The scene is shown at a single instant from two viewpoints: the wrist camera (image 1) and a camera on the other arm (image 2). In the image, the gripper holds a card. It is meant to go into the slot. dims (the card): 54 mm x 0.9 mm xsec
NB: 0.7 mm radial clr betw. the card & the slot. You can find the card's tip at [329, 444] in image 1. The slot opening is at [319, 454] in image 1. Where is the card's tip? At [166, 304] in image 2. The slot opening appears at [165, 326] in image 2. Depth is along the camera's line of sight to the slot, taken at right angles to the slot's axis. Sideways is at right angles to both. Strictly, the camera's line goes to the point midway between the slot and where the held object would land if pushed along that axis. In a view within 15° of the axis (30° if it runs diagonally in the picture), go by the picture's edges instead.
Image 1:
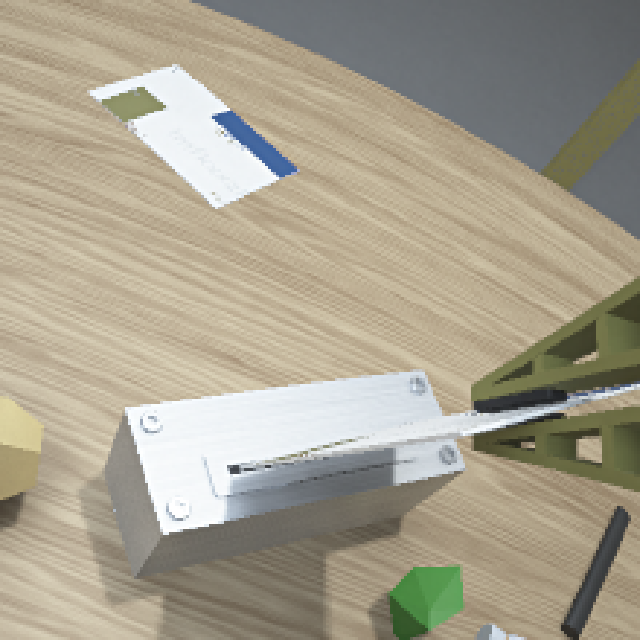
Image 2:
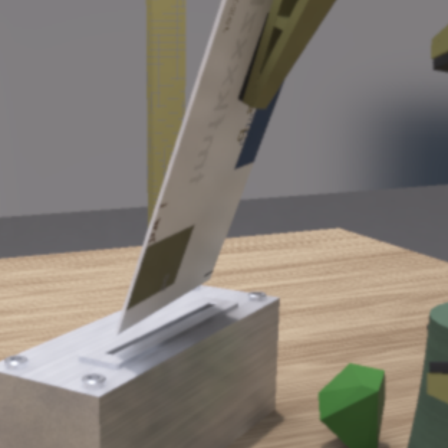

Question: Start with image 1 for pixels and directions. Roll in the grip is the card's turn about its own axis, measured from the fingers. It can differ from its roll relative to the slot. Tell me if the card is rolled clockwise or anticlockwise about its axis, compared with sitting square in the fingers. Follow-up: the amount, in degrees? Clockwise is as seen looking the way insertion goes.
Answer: Anticlockwise, 16 degrees
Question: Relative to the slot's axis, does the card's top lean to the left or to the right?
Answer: Right
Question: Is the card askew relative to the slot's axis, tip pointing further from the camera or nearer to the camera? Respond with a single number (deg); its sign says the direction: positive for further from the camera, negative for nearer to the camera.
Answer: +12
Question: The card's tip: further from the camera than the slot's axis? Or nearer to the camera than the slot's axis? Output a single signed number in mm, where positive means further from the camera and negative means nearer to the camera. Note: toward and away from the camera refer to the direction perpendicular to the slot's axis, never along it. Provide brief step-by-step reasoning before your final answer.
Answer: Image 1: tip at [329, 444], slot at [319, 454]
Image 2: tip at [166, 304], slot at [165, 326]
Let g be the gap along the axis, d the offset away from image 1's camera, and s the offset to the right in image 1
s ≈ 0.2 mm
In image 1 it looks 3.7 mm out along the axis: 0.59 g + 0.81 d = 3.7
In image 2 it looks 6.0 mm out along the axis: 0.95 g + 0.3 d - 0.01 s = 6.0
Solving: g = 6.3 mm, d = 0.0 mm
So: 0.0
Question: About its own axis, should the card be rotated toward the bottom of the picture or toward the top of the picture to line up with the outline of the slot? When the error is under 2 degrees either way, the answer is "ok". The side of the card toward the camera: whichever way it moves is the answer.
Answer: Up
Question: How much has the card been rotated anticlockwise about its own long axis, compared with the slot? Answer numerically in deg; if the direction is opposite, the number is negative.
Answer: +4
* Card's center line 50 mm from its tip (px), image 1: [446, 424]
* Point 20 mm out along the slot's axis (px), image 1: [351, 420]
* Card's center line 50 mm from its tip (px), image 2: [224, 138]
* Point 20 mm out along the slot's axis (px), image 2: [165, 257]
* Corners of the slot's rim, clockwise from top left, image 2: [105, 353], [209, 302], [216, 303], [112, 354]
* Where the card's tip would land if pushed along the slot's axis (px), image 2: [166, 326]
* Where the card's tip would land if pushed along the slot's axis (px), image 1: [320, 454]
